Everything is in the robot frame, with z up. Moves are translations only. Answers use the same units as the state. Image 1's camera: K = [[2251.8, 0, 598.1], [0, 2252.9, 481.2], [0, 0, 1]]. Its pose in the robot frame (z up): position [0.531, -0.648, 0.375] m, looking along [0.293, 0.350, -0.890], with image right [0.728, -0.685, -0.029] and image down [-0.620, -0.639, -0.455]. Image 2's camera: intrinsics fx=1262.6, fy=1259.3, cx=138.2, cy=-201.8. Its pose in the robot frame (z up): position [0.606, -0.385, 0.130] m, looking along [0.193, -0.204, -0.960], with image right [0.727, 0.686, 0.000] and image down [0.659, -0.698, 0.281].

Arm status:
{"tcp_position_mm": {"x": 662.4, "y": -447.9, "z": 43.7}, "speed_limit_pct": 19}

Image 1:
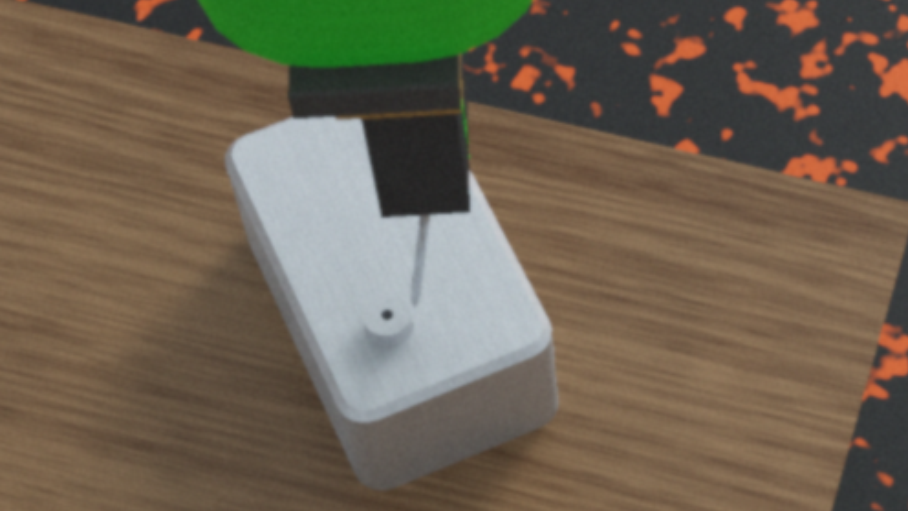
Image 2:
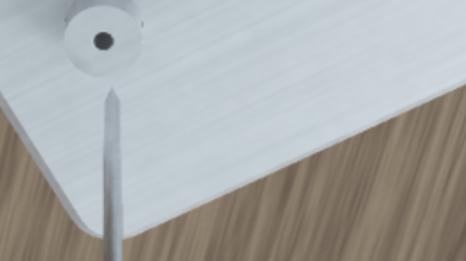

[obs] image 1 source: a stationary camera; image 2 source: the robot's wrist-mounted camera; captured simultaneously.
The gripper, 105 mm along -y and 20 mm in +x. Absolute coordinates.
{"x": 682.4, "y": -552.9, "z": 43.7}
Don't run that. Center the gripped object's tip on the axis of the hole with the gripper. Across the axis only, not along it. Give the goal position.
{"x": 657.8, "y": -444.6, "z": 43.7}
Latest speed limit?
19%
